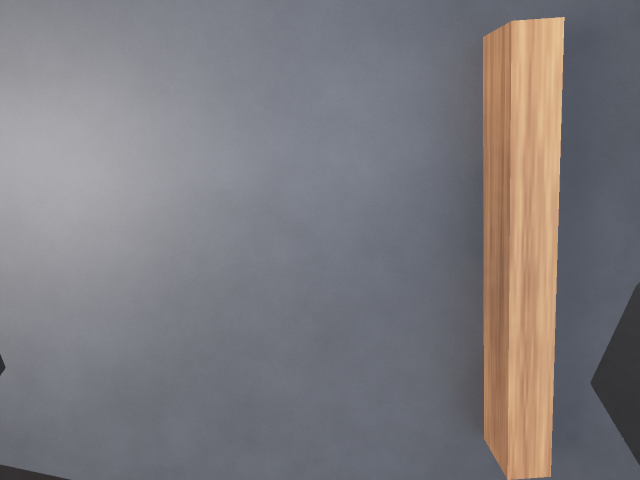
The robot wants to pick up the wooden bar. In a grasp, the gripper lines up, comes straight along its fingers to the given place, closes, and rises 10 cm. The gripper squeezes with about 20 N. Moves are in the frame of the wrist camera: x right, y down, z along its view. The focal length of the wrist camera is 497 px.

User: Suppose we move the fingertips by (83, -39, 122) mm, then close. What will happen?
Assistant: It's held firmly, and lifts cleanly.
